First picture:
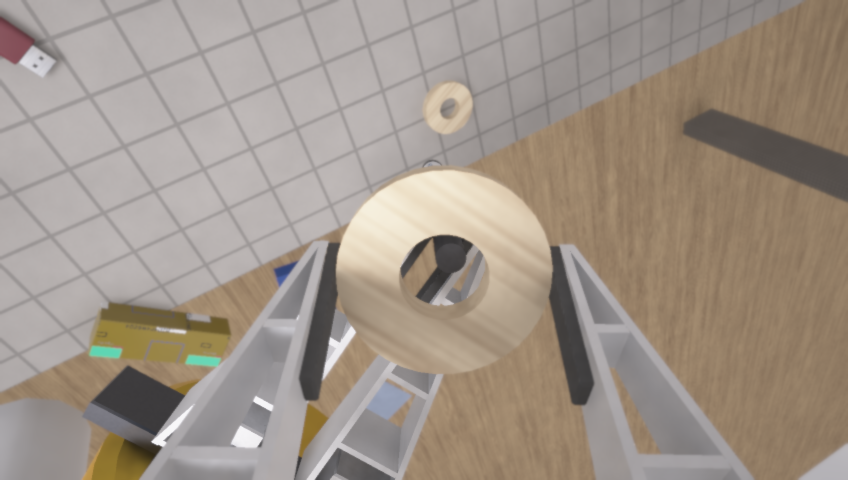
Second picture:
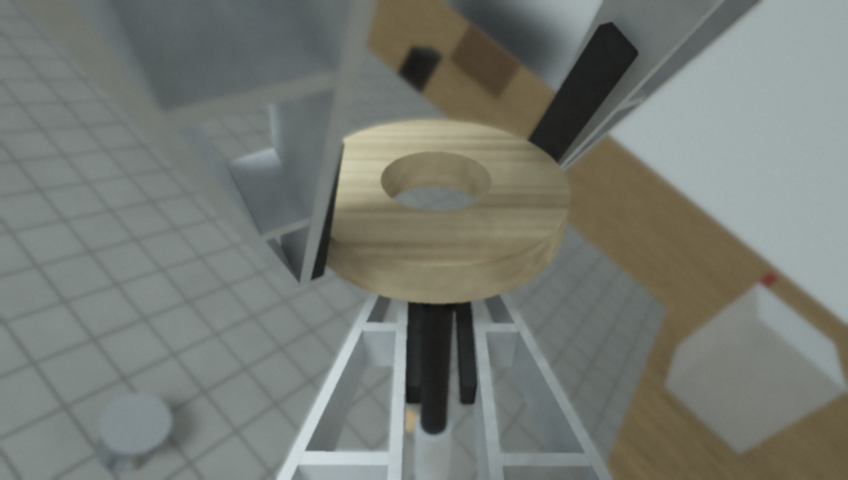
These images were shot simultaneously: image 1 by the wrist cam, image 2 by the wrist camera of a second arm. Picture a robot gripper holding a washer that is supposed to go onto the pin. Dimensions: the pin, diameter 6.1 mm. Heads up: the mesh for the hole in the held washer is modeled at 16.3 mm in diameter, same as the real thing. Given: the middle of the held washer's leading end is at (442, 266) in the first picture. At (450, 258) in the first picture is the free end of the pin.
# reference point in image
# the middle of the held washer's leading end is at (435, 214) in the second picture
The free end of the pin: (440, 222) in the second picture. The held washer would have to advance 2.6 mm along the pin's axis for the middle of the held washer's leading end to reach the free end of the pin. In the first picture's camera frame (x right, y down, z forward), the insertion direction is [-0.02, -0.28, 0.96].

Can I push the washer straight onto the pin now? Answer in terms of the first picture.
Yes. It's lined up and straight, so slide it straight on.
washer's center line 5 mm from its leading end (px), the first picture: (443, 275)
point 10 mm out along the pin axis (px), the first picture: (454, 276)
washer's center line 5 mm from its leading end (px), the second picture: (435, 187)
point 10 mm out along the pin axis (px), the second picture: (442, 168)
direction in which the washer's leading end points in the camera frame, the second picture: [-0.01, 0.78, 0.63]
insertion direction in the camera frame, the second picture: [-0.01, 0.78, 0.62]
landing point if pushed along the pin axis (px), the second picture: (434, 228)
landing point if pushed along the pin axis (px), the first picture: (442, 261)
